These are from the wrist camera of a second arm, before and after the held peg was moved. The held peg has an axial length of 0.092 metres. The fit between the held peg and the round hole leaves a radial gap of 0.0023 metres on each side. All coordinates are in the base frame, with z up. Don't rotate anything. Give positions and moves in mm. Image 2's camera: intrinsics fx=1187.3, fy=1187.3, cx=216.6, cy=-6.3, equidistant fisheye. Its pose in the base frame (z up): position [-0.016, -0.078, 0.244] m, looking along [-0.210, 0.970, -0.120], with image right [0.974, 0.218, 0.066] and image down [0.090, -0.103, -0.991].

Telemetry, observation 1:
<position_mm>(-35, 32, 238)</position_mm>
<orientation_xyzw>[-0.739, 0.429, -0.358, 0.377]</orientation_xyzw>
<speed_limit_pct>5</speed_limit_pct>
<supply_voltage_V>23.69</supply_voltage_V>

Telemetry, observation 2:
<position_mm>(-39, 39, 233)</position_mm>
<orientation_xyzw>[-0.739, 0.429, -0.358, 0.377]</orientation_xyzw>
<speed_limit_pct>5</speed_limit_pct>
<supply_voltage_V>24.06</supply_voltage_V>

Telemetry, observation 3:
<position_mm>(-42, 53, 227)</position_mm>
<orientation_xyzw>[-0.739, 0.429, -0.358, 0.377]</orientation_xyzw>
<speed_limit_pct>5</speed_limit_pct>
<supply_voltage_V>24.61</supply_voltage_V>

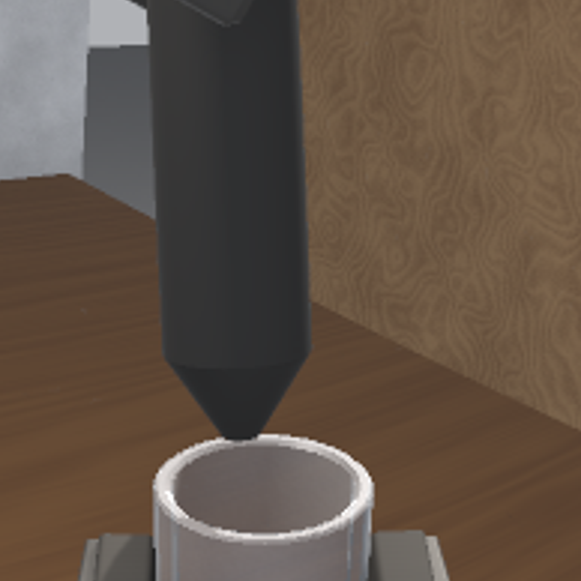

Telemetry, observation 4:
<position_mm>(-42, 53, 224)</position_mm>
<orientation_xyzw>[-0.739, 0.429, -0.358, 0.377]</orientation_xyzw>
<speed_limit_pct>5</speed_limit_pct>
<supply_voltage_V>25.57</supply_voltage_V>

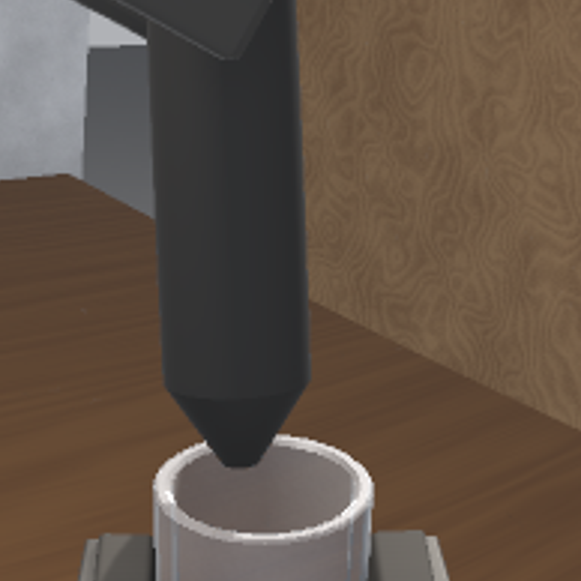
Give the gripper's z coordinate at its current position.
224 mm
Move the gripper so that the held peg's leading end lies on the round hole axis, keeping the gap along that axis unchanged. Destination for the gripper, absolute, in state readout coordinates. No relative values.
(-39, 54, 224)
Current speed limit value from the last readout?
5%
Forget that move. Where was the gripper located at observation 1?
(-35, 32, 238)
